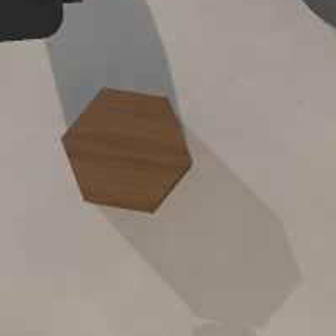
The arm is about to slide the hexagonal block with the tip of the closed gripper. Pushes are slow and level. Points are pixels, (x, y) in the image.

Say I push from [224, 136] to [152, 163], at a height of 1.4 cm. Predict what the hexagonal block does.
It slides, and turns clockwise by about 20° (seen from above).
